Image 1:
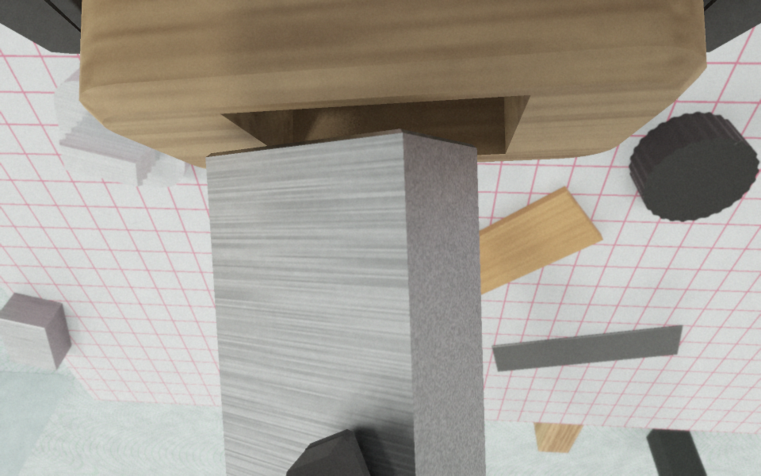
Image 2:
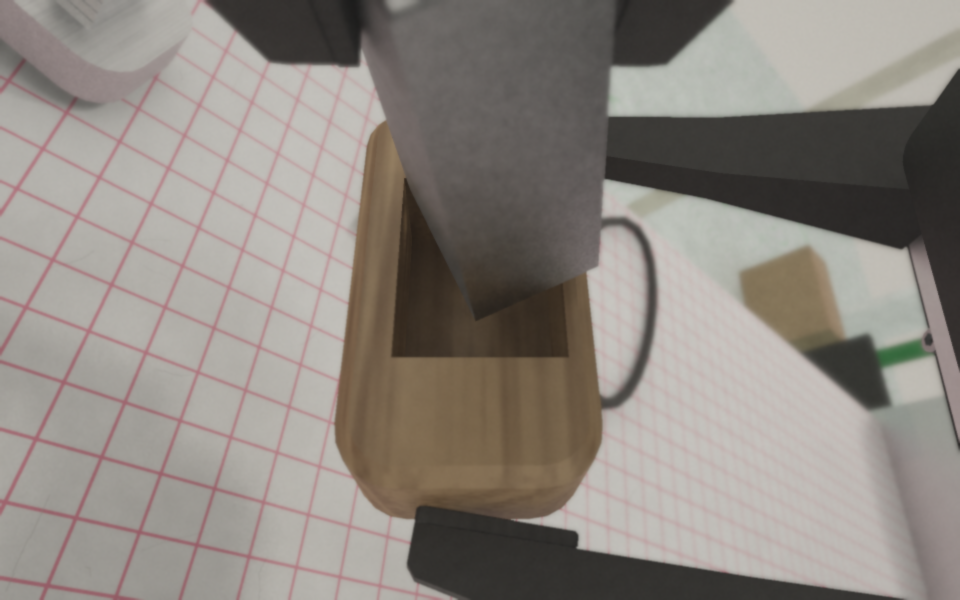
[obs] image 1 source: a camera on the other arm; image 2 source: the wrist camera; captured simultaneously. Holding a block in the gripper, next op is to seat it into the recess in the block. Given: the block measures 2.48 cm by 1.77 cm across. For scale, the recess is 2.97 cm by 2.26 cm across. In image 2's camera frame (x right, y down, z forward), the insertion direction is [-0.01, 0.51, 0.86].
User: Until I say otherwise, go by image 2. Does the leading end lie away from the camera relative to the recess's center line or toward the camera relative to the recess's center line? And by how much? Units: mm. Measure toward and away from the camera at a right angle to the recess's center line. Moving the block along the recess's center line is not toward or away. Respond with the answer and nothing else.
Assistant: 4.5 mm away

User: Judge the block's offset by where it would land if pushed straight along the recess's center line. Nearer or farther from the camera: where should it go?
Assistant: nearer

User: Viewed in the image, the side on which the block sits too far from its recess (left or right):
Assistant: Right

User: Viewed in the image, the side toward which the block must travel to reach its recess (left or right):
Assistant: Left

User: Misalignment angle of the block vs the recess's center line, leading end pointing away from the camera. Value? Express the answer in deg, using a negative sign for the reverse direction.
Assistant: 1

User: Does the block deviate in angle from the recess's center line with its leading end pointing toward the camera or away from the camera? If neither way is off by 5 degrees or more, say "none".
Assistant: none

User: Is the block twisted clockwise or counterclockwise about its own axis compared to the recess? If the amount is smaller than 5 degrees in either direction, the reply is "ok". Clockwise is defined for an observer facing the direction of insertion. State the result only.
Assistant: counterclockwise

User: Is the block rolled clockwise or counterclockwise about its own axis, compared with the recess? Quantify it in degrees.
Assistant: 23 degrees counterclockwise

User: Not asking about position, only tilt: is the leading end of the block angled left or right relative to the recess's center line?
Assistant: right

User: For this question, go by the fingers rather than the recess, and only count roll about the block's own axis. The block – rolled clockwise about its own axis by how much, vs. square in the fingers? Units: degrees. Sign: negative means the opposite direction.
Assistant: -23
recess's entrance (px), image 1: [384, 136]
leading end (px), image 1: [343, 148]
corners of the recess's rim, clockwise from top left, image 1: [220, 113], [530, 94], [505, 153], [292, 163]
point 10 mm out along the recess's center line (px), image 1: [385, 222]
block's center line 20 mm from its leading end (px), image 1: [351, 324]
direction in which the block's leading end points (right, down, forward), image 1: [-0.04, -1.00, -0.07]
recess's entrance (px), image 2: [479, 260]
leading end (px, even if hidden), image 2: [499, 227]
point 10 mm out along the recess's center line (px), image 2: [480, 215]
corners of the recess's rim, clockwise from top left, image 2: [404, 178], [554, 178], [568, 357], [391, 357]
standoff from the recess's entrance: 1.9 mm
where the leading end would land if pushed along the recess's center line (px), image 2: [498, 235]
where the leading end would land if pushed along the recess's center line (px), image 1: [343, 132]
